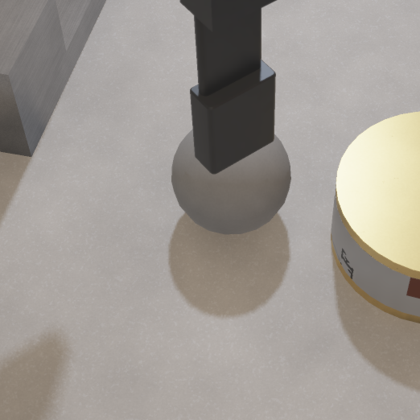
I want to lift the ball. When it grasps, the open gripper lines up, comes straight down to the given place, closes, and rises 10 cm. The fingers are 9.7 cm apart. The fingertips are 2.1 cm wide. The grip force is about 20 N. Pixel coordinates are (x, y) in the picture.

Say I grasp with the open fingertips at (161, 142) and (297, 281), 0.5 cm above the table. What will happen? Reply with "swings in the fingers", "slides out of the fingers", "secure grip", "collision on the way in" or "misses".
secure grip
